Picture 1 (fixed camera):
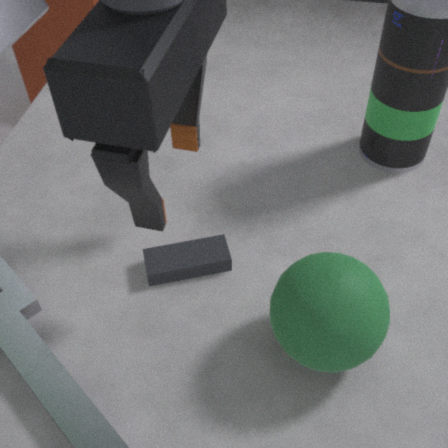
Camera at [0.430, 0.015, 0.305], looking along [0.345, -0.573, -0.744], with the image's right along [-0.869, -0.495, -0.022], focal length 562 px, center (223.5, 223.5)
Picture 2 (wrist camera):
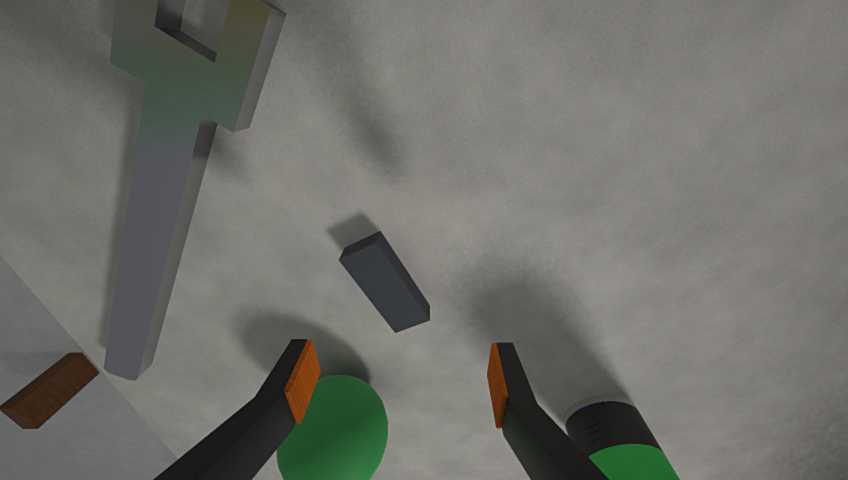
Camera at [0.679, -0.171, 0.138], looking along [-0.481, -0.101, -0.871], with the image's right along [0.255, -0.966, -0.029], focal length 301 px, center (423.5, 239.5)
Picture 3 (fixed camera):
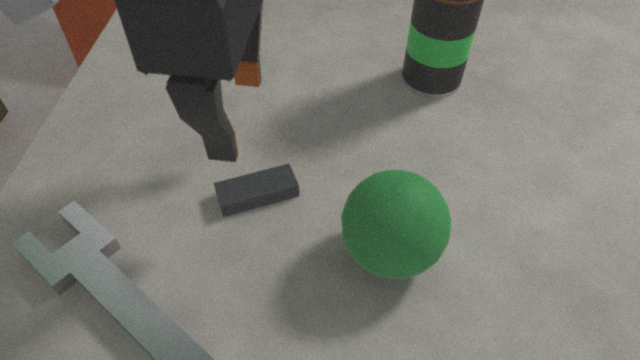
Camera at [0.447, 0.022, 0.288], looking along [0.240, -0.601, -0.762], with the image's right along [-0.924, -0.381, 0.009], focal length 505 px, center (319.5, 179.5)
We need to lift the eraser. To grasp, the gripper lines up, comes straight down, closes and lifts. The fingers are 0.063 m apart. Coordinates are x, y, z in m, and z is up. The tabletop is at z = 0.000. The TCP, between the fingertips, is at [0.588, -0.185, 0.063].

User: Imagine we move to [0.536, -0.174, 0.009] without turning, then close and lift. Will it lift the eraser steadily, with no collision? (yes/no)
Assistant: no

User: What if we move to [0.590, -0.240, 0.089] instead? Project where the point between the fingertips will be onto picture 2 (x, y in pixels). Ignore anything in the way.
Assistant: [569, 458]

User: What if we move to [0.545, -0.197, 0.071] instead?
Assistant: [406, 445]

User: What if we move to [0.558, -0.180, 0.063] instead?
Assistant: [375, 403]

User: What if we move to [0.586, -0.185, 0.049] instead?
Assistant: [404, 333]

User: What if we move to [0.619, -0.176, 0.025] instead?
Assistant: [405, 231]

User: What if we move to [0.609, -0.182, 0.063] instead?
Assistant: [407, 315]

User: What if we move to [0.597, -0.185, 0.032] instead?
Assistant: [412, 286]

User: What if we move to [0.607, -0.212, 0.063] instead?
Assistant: [489, 337]
